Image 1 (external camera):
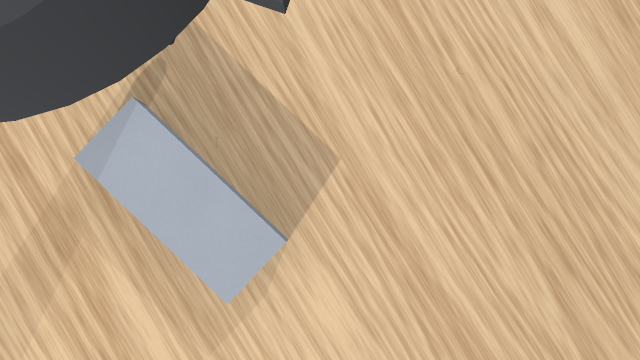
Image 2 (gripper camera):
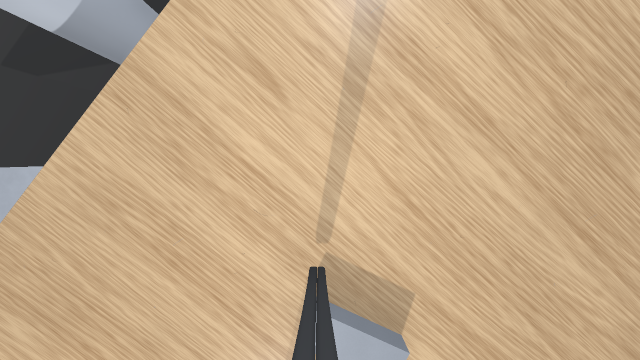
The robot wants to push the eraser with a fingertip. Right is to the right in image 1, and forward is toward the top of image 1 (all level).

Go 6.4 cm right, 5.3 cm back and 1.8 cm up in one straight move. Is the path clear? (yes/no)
yes
